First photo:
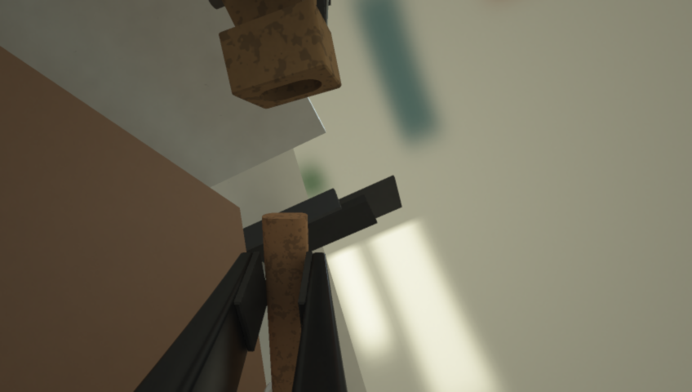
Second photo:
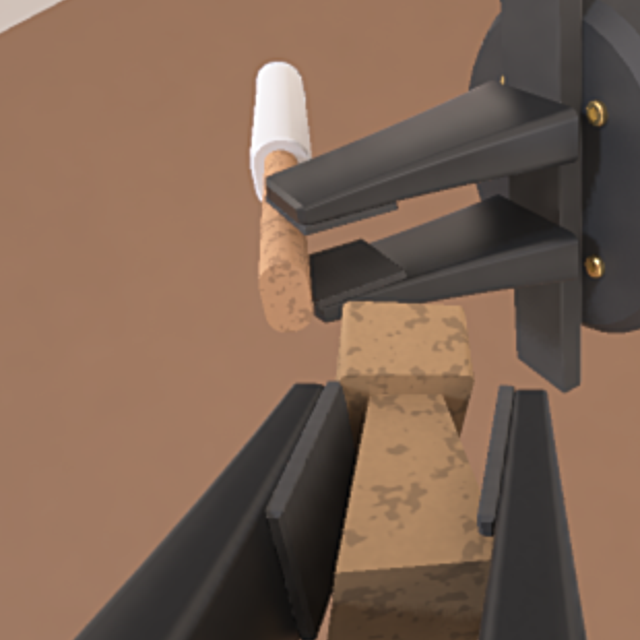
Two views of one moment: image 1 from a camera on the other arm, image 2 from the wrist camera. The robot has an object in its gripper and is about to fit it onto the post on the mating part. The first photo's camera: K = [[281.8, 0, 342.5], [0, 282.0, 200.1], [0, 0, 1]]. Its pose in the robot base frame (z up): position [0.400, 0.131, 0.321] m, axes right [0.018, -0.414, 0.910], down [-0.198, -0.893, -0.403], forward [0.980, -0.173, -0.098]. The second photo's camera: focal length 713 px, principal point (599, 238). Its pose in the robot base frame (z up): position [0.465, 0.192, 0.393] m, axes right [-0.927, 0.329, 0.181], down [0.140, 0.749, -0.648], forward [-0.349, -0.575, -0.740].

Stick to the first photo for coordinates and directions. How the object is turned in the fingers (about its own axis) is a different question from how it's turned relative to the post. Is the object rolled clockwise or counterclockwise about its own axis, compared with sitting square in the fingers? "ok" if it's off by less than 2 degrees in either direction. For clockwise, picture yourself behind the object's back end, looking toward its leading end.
Clockwise
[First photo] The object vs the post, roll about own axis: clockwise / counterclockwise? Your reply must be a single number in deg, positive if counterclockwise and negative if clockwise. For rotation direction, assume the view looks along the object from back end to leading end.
-12
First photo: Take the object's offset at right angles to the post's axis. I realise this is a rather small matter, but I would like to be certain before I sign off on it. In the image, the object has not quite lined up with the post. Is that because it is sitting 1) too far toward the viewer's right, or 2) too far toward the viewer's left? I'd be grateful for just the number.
1
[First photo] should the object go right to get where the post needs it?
no
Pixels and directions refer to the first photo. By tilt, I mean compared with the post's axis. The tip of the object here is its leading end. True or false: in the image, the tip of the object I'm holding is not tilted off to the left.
True
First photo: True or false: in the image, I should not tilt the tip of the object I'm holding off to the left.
False
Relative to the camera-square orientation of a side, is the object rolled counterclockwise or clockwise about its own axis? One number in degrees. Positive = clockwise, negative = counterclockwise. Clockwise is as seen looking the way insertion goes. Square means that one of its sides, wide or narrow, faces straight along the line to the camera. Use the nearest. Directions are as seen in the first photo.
19
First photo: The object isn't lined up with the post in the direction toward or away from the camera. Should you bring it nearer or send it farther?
Farther
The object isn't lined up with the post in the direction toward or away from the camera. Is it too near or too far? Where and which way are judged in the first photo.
Too near
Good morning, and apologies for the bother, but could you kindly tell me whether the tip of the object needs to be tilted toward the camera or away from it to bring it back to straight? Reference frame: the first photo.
Away
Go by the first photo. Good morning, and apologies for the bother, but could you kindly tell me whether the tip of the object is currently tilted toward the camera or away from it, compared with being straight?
Toward
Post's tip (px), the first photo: (284, 215)
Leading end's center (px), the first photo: (290, 91)
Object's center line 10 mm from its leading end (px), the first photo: (280, 40)
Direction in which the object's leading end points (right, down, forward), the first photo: [0.20, 0.98, 0.07]
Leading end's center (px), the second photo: (396, 359)
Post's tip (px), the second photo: (286, 298)
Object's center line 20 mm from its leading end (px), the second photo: (401, 506)
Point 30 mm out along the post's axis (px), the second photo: (289, 422)
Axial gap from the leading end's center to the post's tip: 29.1 mm
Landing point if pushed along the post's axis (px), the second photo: (370, 255)
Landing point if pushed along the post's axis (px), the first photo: (295, 230)
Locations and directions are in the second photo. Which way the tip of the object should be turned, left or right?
It should be turned to the left.
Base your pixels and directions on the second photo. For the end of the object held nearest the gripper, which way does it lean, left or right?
left
